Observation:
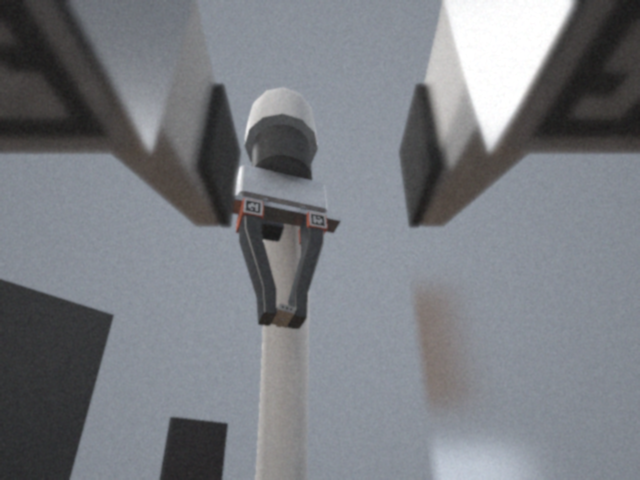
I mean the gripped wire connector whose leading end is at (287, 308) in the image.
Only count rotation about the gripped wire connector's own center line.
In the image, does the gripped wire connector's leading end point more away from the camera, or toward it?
Toward
